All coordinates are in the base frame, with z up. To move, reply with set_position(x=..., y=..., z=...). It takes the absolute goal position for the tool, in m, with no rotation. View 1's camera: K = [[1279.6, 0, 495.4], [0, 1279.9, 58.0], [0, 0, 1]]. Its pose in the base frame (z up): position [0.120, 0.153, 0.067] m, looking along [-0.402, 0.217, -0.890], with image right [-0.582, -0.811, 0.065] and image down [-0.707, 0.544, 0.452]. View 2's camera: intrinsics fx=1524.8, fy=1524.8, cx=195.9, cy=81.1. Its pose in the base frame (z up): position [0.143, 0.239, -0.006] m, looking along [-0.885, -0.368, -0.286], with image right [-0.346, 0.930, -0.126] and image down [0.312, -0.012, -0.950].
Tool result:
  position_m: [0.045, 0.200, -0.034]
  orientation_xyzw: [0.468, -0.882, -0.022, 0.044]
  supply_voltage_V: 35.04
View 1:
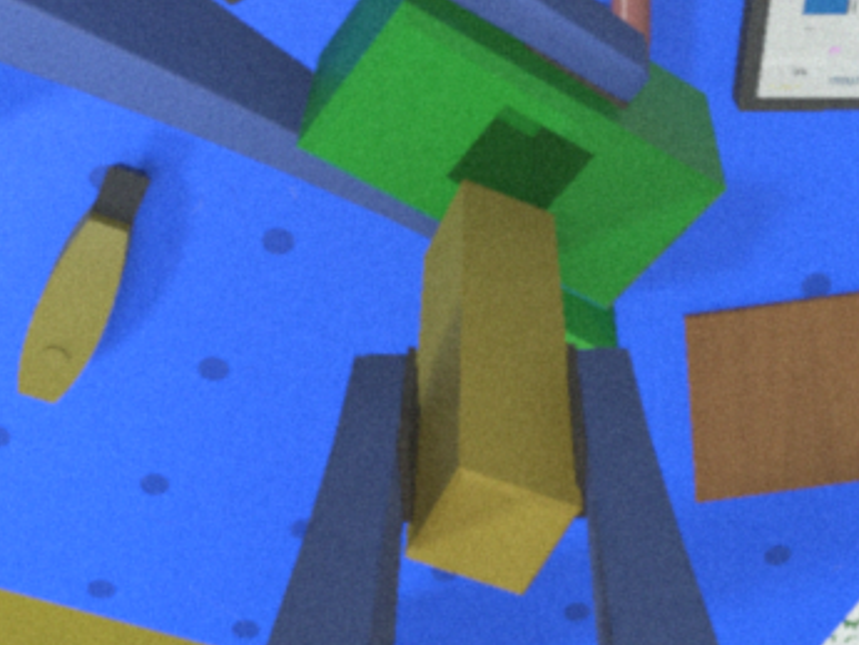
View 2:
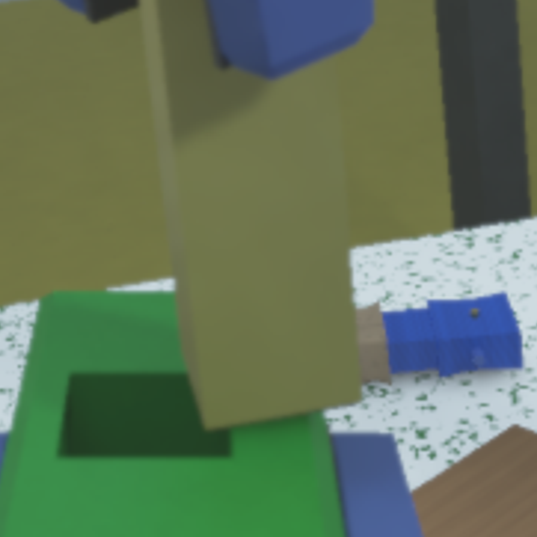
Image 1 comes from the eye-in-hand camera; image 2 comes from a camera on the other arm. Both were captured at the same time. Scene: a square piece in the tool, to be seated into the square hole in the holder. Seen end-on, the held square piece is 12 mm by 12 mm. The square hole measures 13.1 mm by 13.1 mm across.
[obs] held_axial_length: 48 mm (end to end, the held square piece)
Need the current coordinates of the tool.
[0.045, 0.200, -0.034]
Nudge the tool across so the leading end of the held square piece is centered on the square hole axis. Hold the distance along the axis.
set_position(x=0.050, y=0.192, z=-0.033)
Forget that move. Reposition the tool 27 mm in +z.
set_position(x=0.045, y=0.200, z=-0.007)
